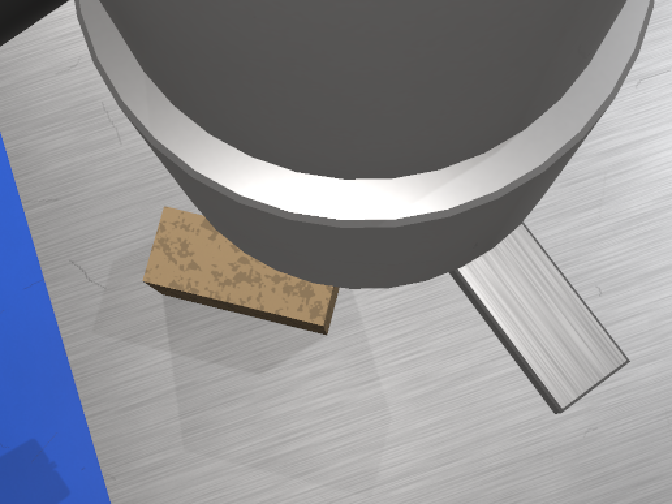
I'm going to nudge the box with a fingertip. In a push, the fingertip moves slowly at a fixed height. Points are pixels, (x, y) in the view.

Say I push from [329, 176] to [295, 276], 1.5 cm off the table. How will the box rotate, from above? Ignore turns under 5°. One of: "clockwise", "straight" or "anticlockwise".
clockwise

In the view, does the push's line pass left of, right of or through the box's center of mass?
Right of it

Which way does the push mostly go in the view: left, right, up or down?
down
